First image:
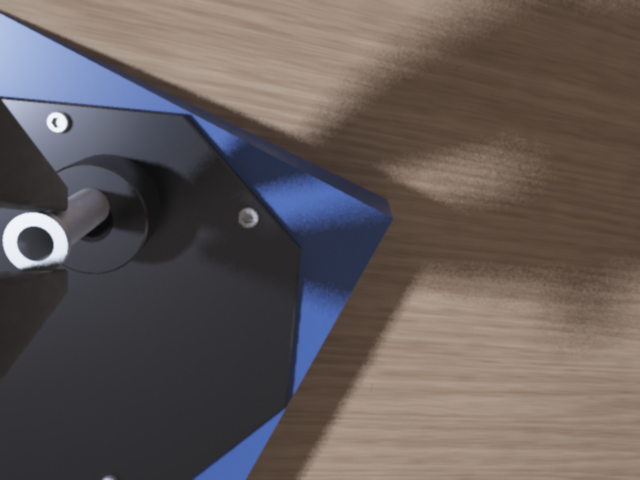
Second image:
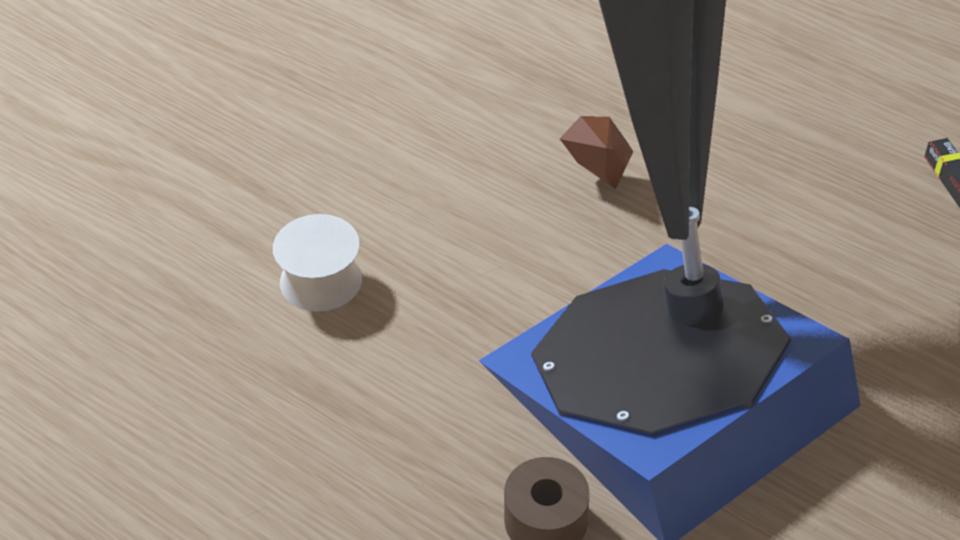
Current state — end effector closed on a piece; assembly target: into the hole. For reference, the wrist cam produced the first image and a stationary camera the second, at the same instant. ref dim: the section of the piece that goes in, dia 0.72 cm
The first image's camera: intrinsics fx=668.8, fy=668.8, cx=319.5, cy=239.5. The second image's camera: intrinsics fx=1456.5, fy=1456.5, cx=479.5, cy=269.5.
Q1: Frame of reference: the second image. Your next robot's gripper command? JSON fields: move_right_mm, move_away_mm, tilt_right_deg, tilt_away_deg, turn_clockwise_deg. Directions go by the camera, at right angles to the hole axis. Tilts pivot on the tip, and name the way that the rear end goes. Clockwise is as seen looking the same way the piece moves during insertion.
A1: {"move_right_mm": -1.5, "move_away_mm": -2.4, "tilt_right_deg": 0, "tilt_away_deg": 0, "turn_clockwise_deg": 0}
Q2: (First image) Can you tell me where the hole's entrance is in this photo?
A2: [90, 220]
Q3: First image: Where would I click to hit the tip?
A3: [90, 206]
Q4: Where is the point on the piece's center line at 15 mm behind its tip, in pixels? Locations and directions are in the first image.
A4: [65, 223]
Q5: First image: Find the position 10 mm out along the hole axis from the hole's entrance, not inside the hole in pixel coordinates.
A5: [74, 232]
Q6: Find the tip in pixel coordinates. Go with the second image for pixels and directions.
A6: [694, 274]
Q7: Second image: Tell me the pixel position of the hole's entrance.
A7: [691, 279]
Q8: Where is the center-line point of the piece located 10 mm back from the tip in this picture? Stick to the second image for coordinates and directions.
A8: [691, 254]
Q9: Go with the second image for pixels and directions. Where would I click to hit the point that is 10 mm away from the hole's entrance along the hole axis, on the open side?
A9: [688, 259]
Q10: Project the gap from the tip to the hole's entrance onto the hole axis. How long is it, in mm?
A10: 0 mm
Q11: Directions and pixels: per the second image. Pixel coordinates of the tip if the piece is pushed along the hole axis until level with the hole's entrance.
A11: [694, 275]
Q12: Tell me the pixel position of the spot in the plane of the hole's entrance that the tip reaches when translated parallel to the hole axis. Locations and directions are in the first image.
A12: [91, 206]
